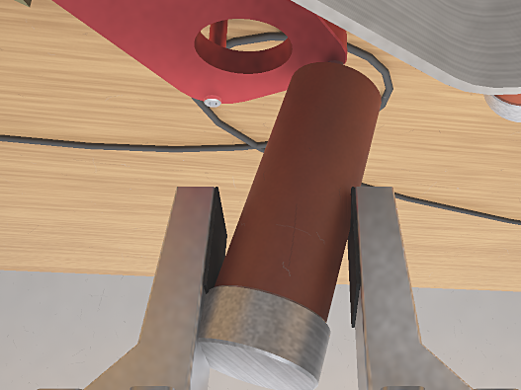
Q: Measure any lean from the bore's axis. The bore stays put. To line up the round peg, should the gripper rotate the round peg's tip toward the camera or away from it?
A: Rotate the tip 8.3° toward the camera.

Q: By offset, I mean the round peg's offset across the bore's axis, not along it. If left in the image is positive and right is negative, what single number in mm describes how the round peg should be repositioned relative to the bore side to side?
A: +21.8 mm

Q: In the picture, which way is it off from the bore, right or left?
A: right

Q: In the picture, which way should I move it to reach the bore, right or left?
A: left

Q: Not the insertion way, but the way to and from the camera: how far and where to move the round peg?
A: 7.4 mm closer to the camera

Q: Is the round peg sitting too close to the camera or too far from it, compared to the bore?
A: Too far

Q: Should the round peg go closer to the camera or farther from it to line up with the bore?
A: Closer

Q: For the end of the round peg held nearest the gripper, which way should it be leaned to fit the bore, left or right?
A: right

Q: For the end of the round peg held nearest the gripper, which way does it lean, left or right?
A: left
